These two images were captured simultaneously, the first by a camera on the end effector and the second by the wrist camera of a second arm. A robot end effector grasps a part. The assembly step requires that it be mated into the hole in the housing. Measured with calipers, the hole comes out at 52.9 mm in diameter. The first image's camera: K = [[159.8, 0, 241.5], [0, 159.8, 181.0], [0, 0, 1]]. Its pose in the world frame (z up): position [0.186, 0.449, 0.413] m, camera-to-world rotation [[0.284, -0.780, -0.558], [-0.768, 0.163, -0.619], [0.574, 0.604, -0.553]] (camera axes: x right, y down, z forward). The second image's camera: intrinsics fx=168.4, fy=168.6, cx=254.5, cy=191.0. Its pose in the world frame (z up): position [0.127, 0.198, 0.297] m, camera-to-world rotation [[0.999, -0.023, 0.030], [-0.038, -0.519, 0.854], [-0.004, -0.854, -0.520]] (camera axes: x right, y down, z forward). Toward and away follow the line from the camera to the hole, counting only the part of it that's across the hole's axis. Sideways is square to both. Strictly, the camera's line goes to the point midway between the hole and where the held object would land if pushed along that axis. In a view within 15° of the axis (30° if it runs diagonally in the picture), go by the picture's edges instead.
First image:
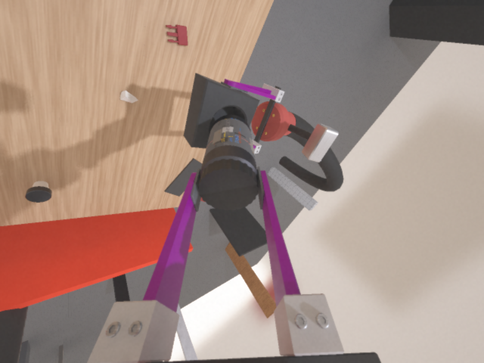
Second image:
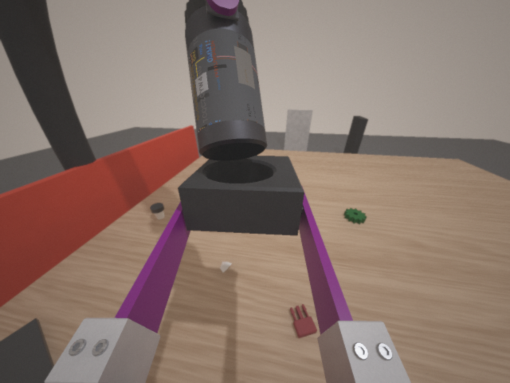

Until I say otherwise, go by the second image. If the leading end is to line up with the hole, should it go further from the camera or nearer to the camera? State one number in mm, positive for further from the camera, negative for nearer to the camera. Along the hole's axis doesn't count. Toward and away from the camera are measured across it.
-2.6

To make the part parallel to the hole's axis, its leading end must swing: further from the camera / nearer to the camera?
Further

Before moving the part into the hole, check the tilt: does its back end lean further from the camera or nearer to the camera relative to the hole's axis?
Further

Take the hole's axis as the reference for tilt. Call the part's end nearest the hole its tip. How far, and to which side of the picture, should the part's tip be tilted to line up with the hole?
5° to the left
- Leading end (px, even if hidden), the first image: (231, 134)
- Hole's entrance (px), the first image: (229, 127)
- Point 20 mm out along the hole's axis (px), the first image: (236, 134)
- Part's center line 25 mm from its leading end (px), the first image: (230, 144)
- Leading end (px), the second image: (234, 153)
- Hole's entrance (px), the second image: (239, 168)
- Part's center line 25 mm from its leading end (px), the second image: (230, 121)
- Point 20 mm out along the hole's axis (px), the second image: (239, 142)
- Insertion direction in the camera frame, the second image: [-0.01, 0.89, 0.45]
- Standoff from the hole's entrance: 11.7 mm
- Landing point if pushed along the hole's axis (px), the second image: (235, 167)
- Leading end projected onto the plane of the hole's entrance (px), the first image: (226, 130)
